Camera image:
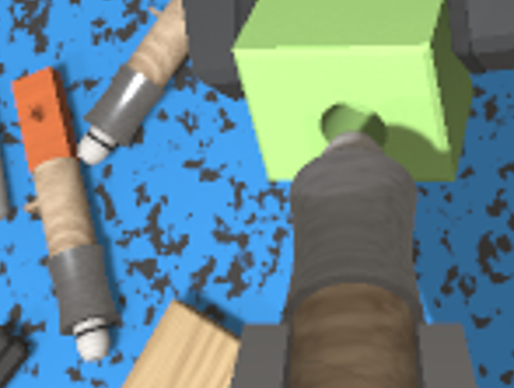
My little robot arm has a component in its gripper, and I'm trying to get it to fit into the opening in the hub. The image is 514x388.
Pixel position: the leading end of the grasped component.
(353, 146)

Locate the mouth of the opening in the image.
(353, 129)

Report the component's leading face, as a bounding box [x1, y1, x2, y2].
[331, 130, 374, 163]

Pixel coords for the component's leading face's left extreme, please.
(332, 142)

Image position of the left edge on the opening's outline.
(320, 118)

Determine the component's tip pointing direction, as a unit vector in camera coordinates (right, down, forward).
[0.00, -0.50, 0.87]

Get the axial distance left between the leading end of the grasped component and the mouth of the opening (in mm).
5.3 mm

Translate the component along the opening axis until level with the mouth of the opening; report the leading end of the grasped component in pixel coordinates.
(362, 118)

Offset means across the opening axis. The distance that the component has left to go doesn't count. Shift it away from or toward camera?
Away

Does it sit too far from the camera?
No.

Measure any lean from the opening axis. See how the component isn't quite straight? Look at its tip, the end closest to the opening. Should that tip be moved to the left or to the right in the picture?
Right

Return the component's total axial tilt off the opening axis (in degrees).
12°
